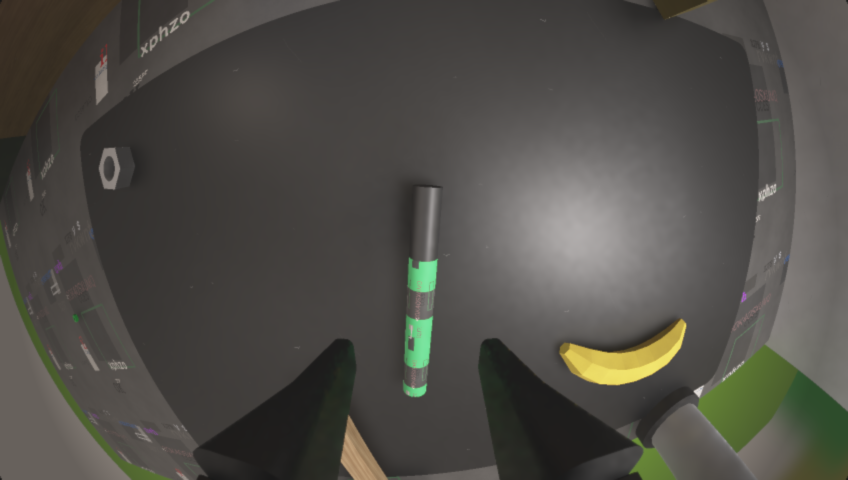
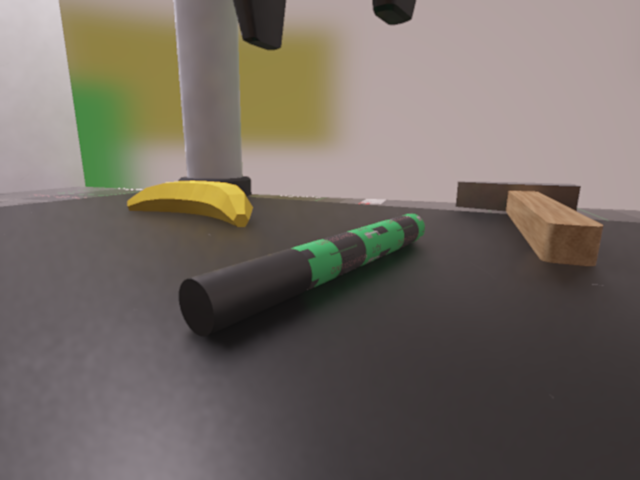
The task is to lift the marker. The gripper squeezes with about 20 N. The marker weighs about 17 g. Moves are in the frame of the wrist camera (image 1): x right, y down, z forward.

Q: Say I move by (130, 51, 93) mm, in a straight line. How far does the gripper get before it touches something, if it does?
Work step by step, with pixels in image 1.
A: Path of the gripper's tip: (417, 357) to (593, 361)
Height above the table: 86 mm to 13 mm
After 150 mm, a finger hits the banana at (608, 365).
Answer: About 150 mm

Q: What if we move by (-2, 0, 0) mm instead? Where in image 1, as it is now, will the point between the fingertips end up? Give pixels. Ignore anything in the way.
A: (412, 357)

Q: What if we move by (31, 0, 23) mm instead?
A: (492, 335)

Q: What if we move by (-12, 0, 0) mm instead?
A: (382, 356)

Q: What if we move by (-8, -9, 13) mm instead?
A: (395, 321)
